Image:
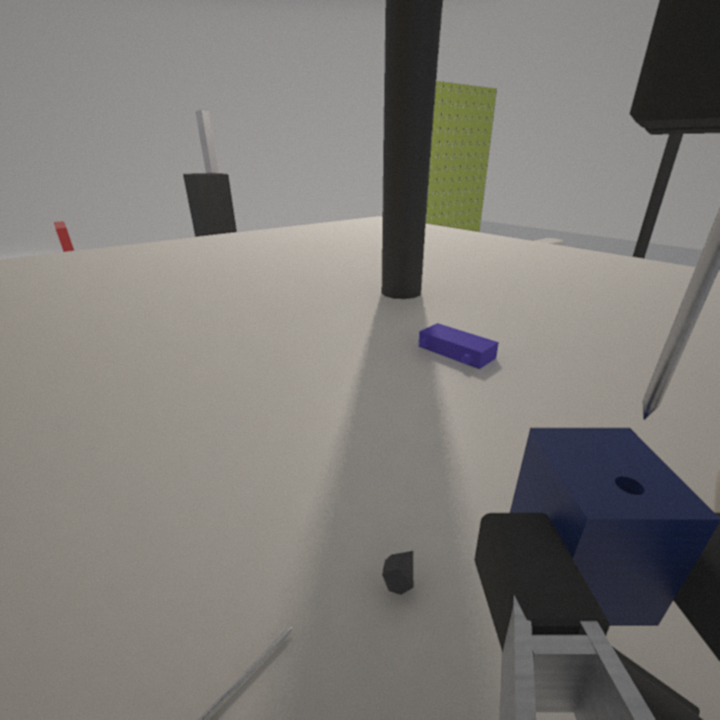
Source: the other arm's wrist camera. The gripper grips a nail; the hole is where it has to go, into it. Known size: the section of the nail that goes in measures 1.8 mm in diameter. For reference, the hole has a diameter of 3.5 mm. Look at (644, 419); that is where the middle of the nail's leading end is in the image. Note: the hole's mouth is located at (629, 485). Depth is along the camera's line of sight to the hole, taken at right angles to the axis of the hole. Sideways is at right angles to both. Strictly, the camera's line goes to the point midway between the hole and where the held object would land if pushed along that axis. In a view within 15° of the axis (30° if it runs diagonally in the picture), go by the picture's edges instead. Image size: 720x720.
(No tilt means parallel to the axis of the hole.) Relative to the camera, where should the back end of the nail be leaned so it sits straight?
Away from the camera
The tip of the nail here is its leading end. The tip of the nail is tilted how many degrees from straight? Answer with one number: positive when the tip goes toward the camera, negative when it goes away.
-10°
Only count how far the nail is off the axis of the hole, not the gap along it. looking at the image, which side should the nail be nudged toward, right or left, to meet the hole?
right
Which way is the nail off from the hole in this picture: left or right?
left
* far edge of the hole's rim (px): (632, 478)
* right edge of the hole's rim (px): (644, 491)
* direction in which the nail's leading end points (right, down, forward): [0.11, 0.81, 0.57]
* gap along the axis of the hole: 10 mm
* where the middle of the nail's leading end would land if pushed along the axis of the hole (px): (620, 478)
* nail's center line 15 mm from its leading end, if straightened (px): (689, 306)
